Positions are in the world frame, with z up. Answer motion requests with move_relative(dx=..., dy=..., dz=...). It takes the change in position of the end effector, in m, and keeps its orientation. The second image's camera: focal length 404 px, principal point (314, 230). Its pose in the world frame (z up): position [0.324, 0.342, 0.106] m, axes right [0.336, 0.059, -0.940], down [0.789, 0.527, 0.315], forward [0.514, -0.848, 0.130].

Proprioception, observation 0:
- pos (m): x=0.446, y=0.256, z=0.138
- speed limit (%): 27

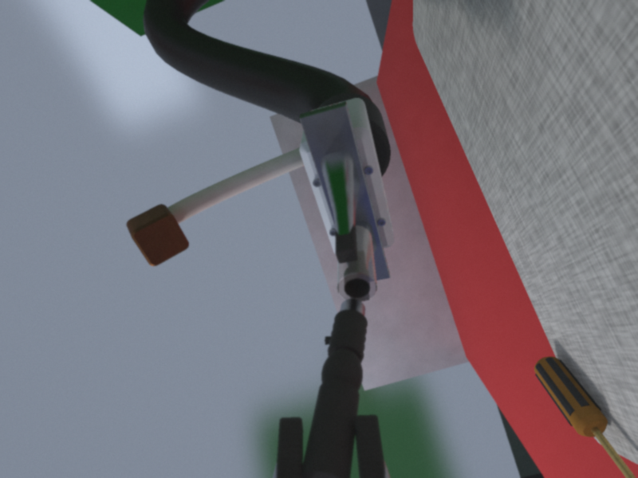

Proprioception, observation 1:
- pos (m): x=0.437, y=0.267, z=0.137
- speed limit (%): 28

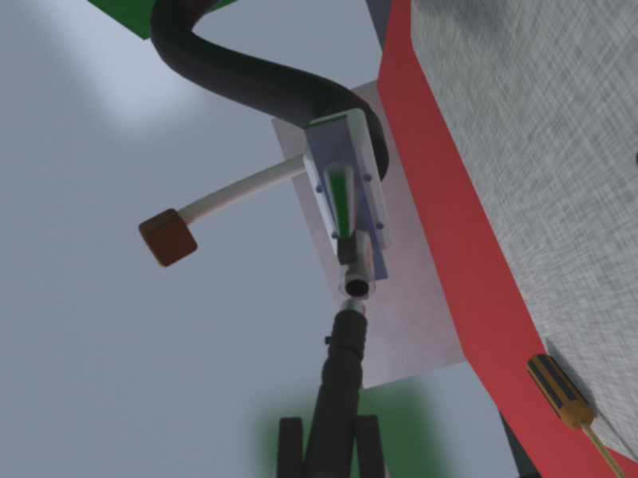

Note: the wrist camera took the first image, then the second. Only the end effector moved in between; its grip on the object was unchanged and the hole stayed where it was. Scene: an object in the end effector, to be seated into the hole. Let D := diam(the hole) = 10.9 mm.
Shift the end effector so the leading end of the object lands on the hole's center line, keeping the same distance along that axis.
move_relative(dx=0.000, dy=0.000, dz=-0.002)
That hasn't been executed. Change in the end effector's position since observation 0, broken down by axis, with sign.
x=-0.009, y=0.011, z=-0.001
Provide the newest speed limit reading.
28%
